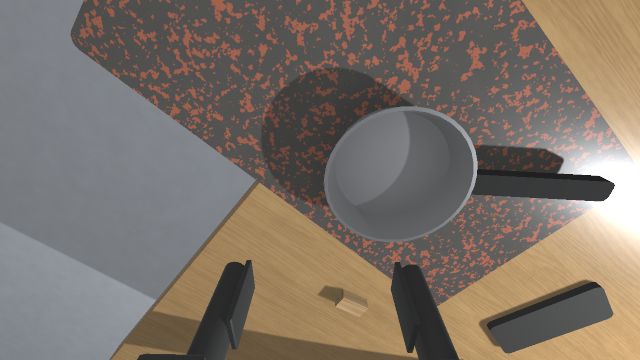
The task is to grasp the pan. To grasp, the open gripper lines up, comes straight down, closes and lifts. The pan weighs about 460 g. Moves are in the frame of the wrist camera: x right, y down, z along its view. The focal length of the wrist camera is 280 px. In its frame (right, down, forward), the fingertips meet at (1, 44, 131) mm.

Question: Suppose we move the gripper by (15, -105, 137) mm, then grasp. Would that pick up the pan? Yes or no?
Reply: No

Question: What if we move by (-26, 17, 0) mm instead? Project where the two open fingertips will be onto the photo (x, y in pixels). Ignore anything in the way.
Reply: (199, 309) and (337, 311)

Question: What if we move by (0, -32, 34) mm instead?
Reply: (267, 199) and (377, 200)

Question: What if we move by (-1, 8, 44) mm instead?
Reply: (268, 263) and (372, 264)

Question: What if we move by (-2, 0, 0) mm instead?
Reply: (249, 273) and (388, 275)

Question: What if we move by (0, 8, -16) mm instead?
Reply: (244, 306) and (402, 309)

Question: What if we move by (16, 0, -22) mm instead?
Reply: (281, 292) and (449, 295)

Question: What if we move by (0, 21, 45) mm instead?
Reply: (270, 283) and (374, 285)

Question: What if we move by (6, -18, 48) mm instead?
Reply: (280, 219) and (382, 221)
